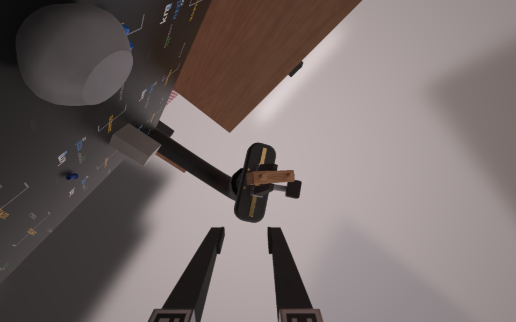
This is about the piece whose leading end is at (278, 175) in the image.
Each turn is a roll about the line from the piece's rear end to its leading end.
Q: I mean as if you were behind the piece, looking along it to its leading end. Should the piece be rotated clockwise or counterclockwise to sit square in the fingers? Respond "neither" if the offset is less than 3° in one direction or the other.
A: Counterclockwise
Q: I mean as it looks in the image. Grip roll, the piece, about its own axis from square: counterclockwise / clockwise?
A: Counterclockwise
